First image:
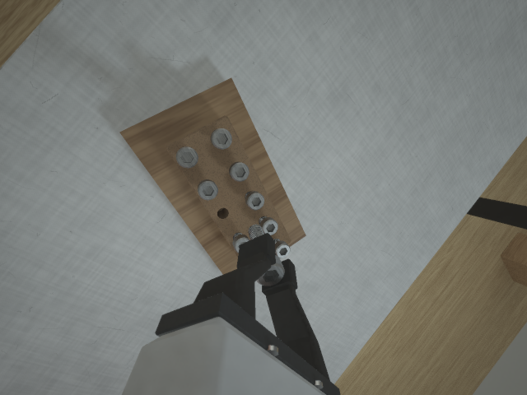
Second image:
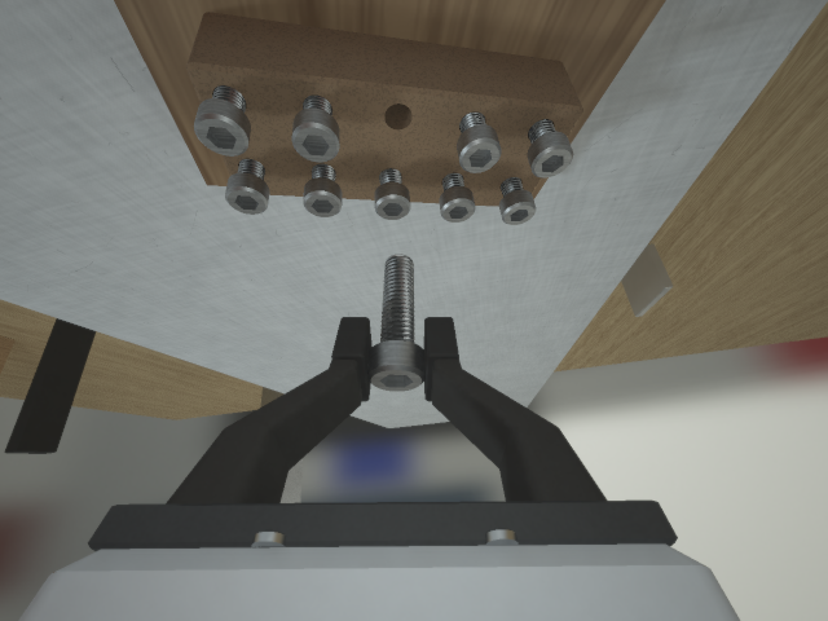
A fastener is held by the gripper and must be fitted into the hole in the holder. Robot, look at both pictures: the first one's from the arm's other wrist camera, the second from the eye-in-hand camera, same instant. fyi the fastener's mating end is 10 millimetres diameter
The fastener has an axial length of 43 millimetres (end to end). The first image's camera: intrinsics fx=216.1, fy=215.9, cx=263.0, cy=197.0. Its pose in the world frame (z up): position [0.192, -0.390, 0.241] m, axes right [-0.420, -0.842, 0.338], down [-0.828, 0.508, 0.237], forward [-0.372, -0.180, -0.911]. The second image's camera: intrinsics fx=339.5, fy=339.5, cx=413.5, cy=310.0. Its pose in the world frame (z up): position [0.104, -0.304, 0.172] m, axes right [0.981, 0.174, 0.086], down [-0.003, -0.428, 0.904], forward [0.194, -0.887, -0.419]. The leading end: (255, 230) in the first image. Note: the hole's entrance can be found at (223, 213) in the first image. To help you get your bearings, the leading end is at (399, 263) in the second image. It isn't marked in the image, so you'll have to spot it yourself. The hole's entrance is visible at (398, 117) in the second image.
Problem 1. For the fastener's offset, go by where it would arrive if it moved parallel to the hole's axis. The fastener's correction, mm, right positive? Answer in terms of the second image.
4.3 mm
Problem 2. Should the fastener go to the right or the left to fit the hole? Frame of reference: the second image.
It should go to the right.
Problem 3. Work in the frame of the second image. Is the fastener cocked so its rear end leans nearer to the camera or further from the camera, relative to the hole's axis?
Nearer
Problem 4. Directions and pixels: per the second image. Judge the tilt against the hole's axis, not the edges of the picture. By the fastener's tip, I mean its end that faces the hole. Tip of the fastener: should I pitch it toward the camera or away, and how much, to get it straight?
Toward, 11°
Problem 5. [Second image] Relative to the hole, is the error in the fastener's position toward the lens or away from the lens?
Away from the lens
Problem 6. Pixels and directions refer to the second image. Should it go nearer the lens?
Yes
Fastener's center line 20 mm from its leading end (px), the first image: (261, 248)
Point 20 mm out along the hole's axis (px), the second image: (402, 155)
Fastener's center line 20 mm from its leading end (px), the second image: (398, 311)
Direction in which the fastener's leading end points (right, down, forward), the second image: [-0.01, -0.81, 0.59]
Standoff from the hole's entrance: 56.3 mm
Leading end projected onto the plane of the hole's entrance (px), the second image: (390, 147)
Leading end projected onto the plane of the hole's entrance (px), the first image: (236, 207)
